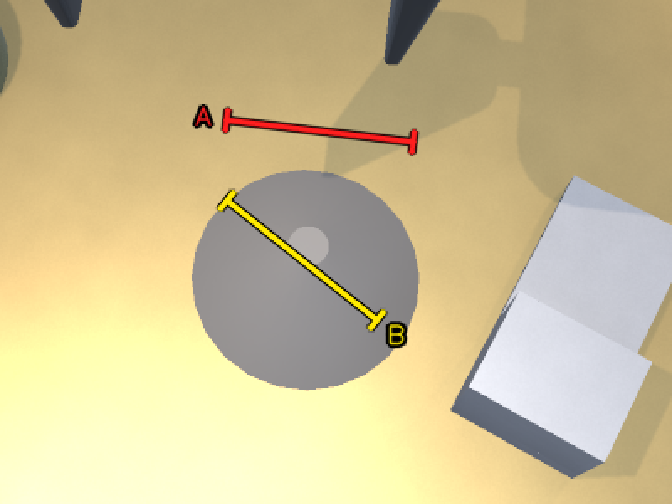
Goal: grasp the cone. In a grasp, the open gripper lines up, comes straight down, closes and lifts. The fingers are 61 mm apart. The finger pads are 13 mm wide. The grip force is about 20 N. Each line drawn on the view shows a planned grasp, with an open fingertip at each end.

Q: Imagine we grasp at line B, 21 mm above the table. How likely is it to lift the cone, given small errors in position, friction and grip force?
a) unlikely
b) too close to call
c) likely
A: a
